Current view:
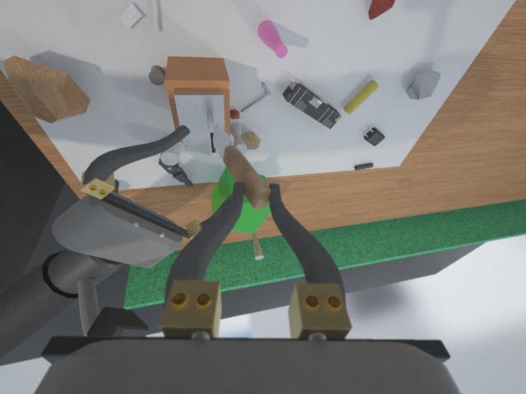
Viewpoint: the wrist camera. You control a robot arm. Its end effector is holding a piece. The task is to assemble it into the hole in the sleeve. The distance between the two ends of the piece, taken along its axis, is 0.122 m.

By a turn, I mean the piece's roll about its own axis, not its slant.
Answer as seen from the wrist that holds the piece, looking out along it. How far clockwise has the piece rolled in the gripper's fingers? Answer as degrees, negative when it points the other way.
+11

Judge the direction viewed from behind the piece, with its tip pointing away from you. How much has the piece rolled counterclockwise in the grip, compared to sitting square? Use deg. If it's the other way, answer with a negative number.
-11

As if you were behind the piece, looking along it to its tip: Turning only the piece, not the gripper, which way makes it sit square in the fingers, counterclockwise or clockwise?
counterclockwise
